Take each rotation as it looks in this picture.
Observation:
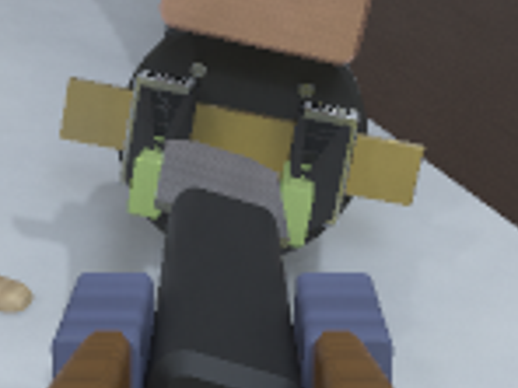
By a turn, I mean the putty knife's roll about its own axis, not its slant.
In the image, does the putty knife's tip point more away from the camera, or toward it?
away
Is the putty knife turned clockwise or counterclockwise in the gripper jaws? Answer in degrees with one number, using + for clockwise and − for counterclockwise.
17
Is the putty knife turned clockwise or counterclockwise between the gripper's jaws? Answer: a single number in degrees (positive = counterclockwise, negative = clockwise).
-17
